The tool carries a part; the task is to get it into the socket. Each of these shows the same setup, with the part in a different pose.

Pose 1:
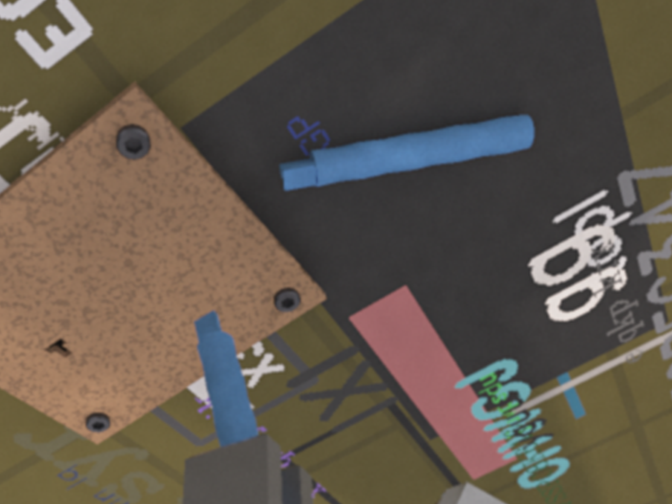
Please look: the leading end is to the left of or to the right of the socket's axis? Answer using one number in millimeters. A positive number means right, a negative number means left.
24.6

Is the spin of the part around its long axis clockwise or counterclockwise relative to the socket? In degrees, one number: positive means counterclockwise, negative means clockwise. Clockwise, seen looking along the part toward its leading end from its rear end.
-5.2
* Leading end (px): [210, 322]
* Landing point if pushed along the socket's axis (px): [196, 253]
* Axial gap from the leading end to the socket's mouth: 16.9 mm

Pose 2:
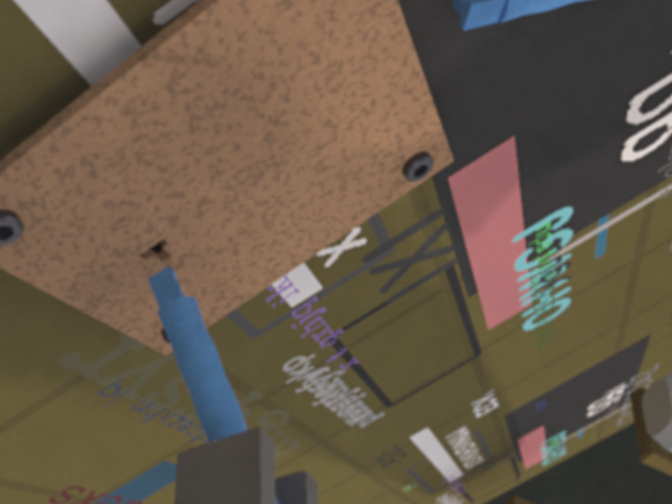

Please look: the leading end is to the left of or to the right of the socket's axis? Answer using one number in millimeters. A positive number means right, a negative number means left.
-0.6

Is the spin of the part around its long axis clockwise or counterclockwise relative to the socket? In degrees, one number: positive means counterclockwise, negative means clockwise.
-1.2
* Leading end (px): [164, 276]
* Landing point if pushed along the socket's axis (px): [152, 250]
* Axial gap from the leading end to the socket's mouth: 4.7 mm

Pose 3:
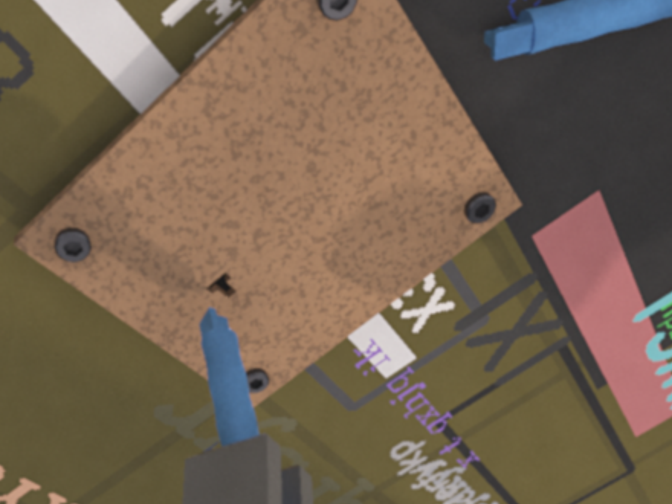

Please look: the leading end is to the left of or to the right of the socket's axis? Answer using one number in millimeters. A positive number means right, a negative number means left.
-2.8

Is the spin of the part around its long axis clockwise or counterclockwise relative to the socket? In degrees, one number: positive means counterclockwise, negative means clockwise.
23.1
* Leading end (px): [214, 317]
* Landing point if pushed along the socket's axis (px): [209, 299]
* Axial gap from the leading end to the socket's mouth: 4.5 mm

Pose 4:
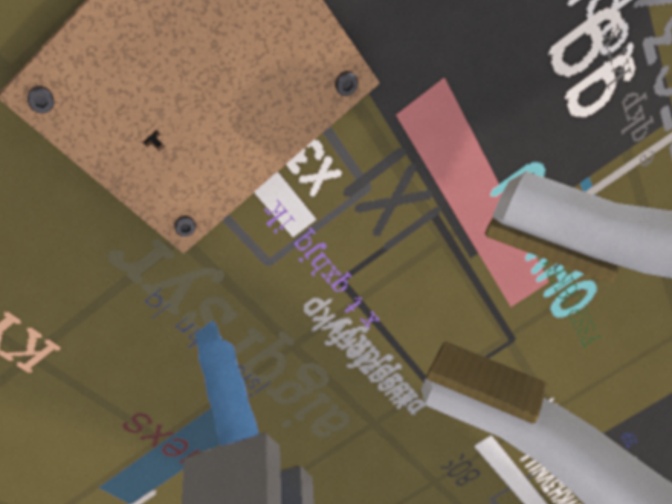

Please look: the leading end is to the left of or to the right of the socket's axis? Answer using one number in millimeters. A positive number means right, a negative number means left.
-1.0

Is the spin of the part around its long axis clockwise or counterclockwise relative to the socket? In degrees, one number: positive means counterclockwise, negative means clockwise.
-1.4
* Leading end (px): [210, 333]
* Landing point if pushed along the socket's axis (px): [150, 142]
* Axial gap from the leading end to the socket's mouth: 61.8 mm

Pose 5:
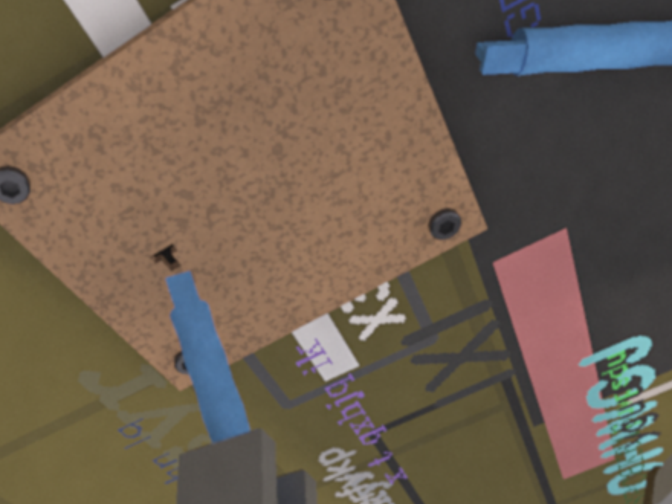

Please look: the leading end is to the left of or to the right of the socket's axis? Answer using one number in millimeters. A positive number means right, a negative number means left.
1.1

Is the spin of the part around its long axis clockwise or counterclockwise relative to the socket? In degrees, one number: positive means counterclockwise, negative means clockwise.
-23.2
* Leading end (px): [179, 281]
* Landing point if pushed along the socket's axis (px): [175, 254]
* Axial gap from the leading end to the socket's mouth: 6.0 mm

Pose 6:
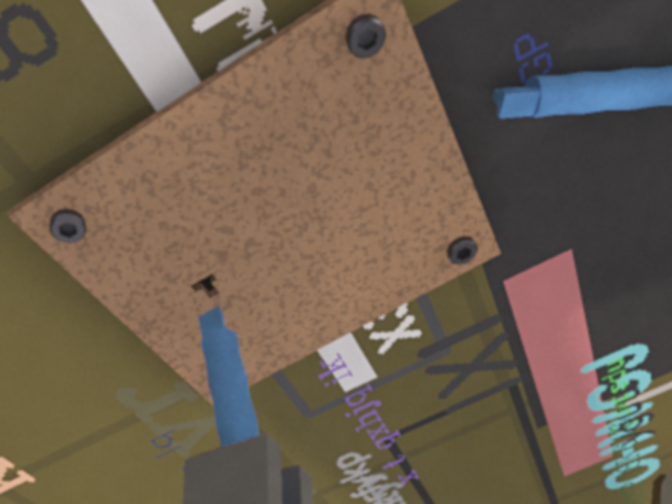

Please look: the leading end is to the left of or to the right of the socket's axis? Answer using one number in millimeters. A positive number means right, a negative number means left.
0.0

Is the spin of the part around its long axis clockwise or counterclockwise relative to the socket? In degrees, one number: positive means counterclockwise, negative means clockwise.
0.0
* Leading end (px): [214, 317]
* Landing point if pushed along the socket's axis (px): [208, 287]
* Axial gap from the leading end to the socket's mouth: 7.0 mm
